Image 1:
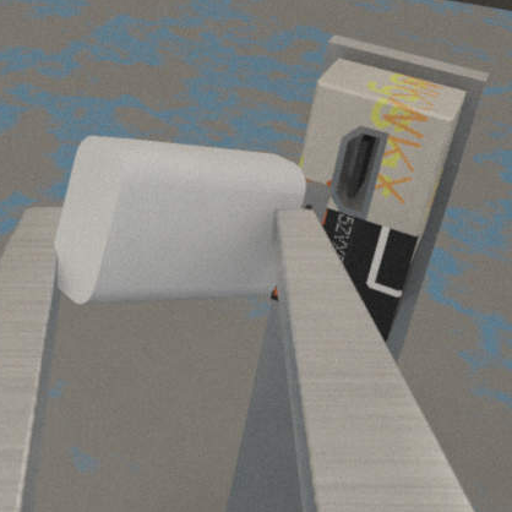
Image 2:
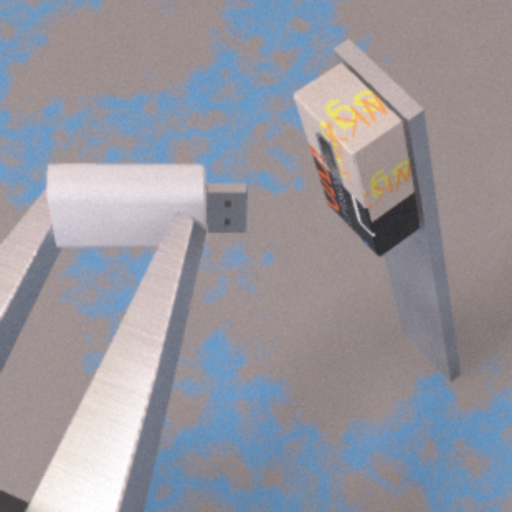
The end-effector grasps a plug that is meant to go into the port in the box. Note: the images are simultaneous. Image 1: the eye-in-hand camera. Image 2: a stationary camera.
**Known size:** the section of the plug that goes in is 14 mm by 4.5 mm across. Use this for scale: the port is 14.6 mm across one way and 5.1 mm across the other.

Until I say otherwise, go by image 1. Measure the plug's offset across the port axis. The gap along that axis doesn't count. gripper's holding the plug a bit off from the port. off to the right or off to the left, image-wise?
to the left
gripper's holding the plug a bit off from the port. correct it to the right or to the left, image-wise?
to the right
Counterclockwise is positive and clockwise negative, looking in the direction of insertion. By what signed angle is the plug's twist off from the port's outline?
+4°
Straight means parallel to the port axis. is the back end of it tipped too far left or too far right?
left
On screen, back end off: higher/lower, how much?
Higher, 19°
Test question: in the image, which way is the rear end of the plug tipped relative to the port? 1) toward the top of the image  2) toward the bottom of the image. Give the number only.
1
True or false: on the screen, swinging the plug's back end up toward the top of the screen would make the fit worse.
True
